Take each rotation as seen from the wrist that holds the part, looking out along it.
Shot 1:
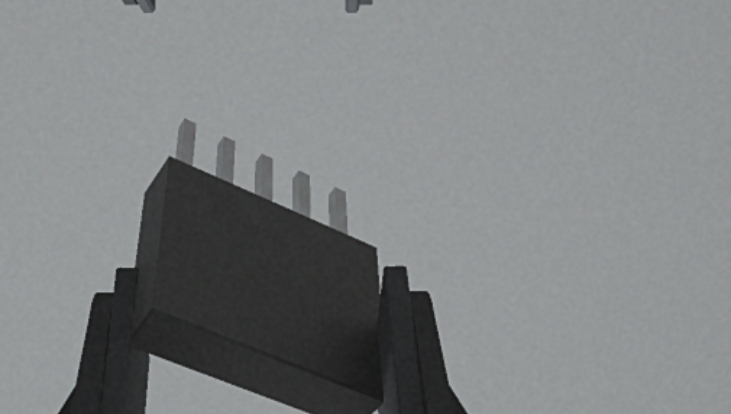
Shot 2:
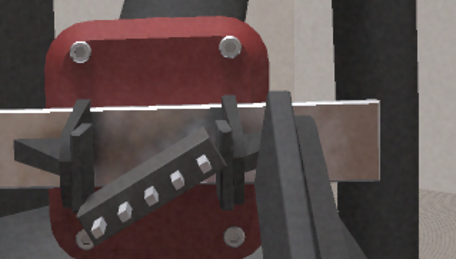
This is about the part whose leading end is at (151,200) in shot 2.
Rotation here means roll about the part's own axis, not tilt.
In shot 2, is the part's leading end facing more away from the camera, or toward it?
Toward
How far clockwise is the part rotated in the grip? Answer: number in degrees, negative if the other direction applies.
30
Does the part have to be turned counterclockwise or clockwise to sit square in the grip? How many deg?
30° counterclockwise
